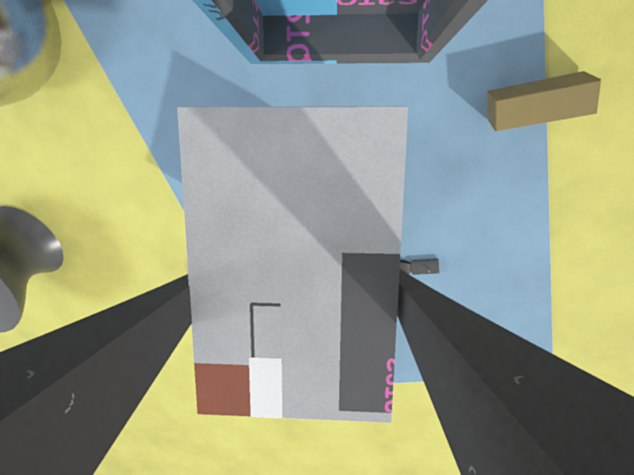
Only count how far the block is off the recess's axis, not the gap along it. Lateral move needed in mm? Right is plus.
10.8 mm
